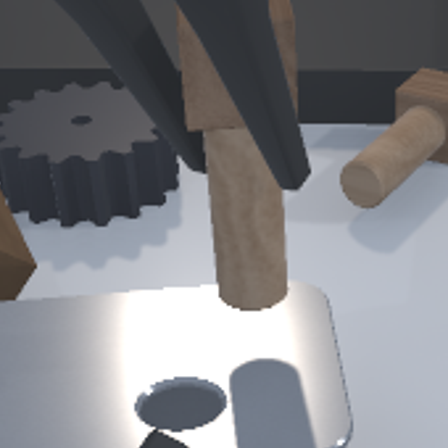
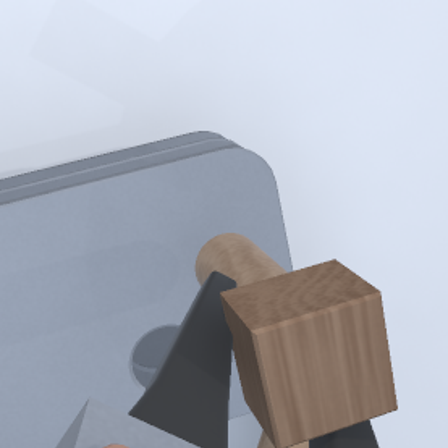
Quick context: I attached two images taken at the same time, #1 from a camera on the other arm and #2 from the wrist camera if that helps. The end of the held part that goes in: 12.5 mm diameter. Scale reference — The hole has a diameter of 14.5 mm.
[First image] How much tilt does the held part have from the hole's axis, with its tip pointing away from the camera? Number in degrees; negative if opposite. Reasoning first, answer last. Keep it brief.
Tip at (253, 294)
30 mm back along its center line: (242, 135)
If it were straight, that would be at (242, 135)
The difference has a component of 0.0 px closer to the camera
At about 2.73 px/mm, that's 0.0 / 2.73 = 0.0 mm
Its tail end leans asin(0.0 / 30) = 0° that way
Answer: 0
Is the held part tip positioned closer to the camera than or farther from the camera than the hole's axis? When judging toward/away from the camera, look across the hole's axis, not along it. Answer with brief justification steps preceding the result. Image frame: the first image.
The first image: tip at (253, 294), hole at (181, 403)
The second image: tip at (227, 265), hole at (169, 362)
Let g be the gap along the axis, d the offset away from the first image's camera, and s the offset to the right in the first image
s ≈ 14.3 mm
In the first image it looks 17.8 mm out along the axis: 0.81 g + 0.59 d - 0.02 s = 17.8
In the second image it looks -11.1 mm out along the axis: 0.42 g - 0.9 d + 0.16 s = -11.1
Solving: g = 8.6 mm, d = 18.9 mm
Answer: Farther
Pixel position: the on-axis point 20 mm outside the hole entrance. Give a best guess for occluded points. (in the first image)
(169, 303)
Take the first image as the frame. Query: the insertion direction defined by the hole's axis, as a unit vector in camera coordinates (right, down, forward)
[0.02, 0.74, 0.68]
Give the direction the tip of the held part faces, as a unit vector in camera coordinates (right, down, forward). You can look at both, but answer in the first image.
[0.02, 0.74, 0.68]
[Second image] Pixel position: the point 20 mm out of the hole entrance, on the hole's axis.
(190, 404)
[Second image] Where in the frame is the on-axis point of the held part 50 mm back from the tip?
(324, 368)
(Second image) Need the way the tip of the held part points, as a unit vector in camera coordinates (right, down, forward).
[-0.31, -0.33, 0.89]
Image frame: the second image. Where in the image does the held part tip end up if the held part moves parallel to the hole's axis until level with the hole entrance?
(216, 253)
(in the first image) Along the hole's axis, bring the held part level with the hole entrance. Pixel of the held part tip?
(256, 335)
